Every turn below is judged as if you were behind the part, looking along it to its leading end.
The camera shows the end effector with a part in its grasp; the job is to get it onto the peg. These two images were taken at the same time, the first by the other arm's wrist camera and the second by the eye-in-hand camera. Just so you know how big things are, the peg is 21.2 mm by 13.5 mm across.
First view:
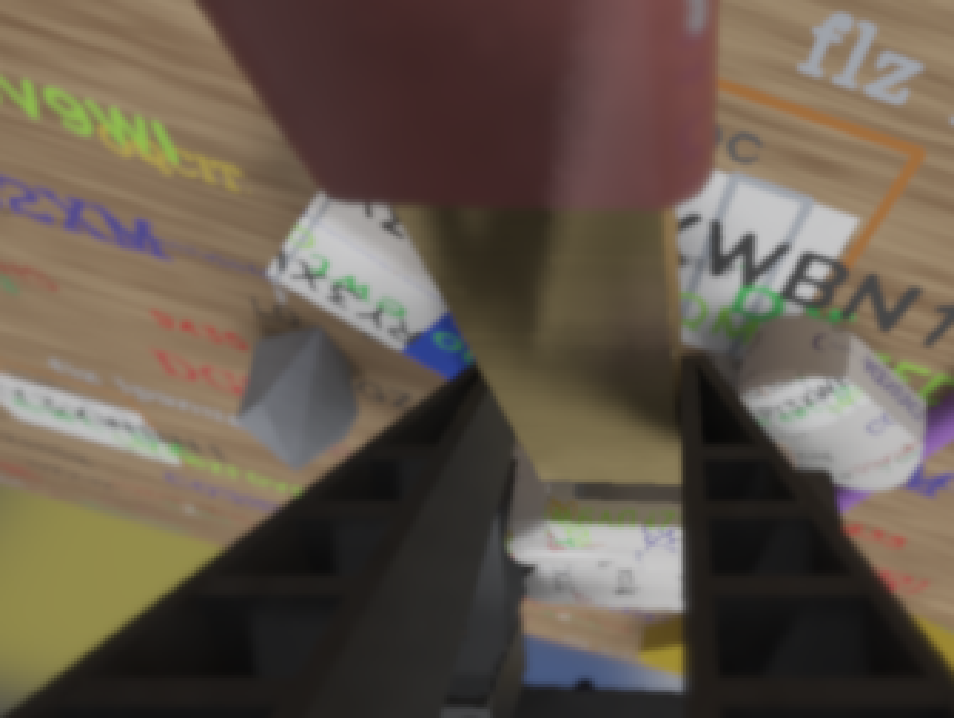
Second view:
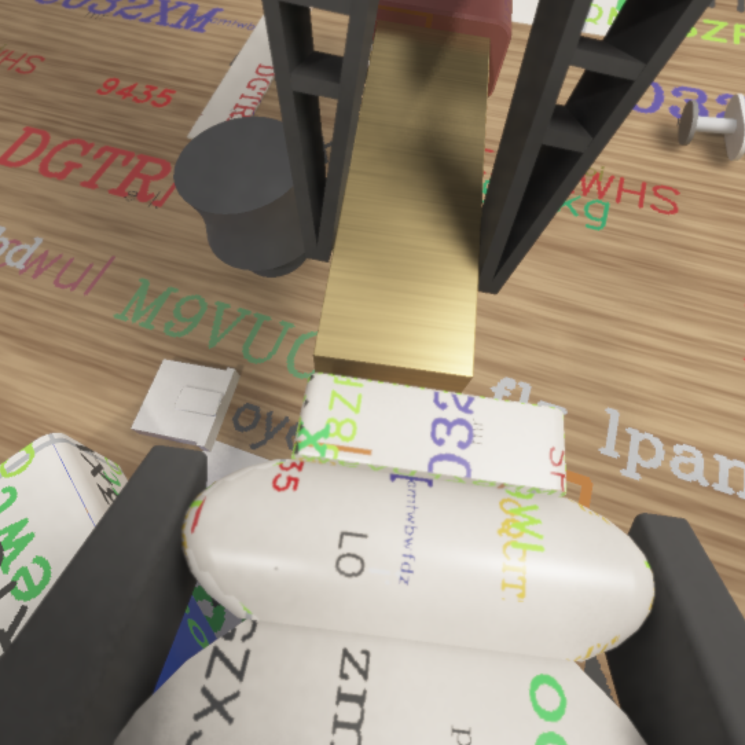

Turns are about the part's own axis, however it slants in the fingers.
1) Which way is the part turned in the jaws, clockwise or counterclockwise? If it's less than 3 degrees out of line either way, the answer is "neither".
neither
